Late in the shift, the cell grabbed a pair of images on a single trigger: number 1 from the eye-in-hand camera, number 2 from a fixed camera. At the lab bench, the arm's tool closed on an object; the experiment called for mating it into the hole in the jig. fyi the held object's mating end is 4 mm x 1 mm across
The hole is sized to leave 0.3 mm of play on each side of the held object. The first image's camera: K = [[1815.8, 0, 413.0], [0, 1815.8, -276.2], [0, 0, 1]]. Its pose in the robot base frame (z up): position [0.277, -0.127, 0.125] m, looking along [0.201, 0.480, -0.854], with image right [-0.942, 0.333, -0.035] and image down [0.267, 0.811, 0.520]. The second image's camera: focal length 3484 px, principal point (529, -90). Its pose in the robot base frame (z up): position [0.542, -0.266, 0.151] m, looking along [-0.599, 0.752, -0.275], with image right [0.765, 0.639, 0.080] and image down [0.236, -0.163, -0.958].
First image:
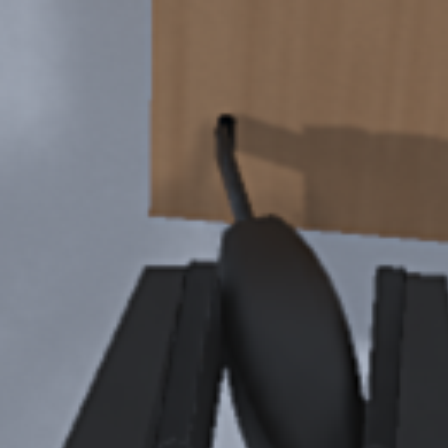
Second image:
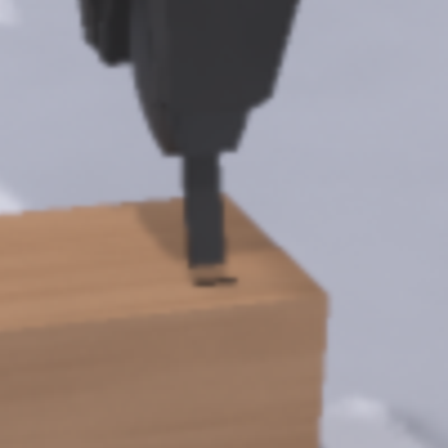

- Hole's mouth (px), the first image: (226, 135)
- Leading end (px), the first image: (221, 143)
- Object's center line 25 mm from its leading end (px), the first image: (305, 416)
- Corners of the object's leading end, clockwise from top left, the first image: (213, 125), (225, 122), (228, 160), (216, 163)
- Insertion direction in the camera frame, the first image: [0.03, -0.52, 0.85]
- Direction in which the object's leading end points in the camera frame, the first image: [-0.30, -0.52, 0.80]
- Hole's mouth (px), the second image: (215, 282)
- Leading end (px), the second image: (207, 266)
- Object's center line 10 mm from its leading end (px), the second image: (200, 161)
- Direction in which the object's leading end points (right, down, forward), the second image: [0.07, 1.00, -0.03]
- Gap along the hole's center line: 2 mm
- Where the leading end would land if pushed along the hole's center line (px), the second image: (206, 284)
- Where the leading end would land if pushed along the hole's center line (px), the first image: (224, 125)
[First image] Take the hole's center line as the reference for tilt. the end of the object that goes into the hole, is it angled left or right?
left
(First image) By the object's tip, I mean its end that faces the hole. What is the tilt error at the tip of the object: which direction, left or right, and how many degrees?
Left, 19.7°
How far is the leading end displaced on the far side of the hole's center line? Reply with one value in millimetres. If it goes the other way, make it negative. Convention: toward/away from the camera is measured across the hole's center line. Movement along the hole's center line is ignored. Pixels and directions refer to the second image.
-1
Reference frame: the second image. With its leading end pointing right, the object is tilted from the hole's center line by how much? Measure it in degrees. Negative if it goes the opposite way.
7.1
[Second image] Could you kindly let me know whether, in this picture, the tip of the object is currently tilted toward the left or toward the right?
The tip is tilted toward the right.
